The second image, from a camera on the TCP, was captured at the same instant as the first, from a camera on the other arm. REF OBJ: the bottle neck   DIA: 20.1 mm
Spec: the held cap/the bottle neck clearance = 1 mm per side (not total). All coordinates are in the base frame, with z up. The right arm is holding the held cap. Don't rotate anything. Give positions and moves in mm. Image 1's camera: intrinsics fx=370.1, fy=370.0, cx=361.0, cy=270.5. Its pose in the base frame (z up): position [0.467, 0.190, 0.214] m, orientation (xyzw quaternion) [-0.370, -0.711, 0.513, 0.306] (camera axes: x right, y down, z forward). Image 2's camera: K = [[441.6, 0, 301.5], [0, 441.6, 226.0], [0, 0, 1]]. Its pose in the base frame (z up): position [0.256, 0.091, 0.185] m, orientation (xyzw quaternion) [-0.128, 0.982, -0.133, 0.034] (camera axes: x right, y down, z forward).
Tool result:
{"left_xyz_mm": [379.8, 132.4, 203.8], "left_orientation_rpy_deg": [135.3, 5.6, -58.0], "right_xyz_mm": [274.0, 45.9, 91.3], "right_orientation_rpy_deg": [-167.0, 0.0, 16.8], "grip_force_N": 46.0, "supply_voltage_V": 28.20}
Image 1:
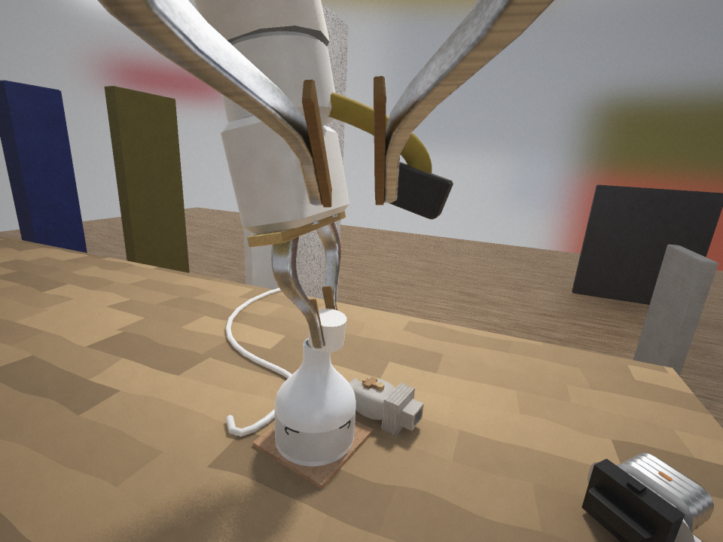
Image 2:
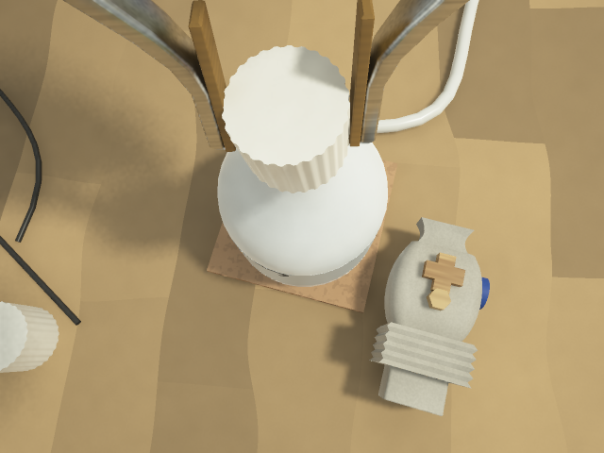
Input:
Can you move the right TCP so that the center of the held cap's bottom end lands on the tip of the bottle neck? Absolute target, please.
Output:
[275.9, 39.3, 89.7]
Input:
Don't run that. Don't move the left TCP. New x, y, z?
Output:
[379.8, 132.4, 203.8]
